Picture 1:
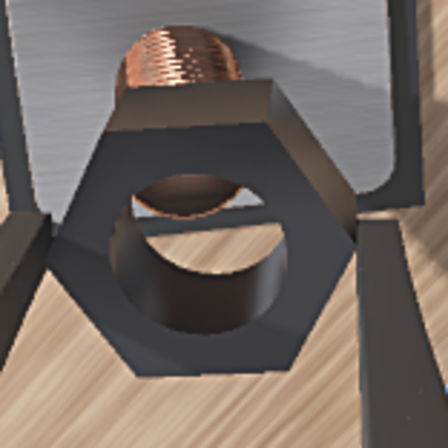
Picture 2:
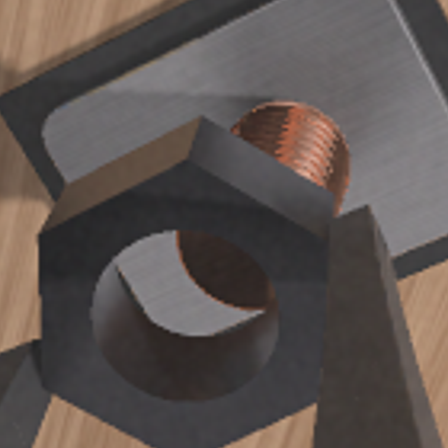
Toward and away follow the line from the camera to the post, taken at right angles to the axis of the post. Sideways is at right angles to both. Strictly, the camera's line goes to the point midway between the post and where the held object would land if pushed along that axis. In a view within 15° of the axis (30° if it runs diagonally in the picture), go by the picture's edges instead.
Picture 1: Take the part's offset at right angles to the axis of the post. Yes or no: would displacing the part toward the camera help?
Yes

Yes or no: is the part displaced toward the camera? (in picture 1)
No

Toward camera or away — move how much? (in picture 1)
4.2 mm toward the camera.

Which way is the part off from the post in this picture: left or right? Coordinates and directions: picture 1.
right

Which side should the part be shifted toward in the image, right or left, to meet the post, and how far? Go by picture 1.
Left, 3.5 mm

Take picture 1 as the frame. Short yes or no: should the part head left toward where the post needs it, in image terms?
Yes

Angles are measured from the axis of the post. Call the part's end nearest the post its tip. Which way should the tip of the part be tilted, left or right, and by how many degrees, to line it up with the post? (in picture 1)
Left, 8.0 degrees

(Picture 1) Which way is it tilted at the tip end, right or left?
right
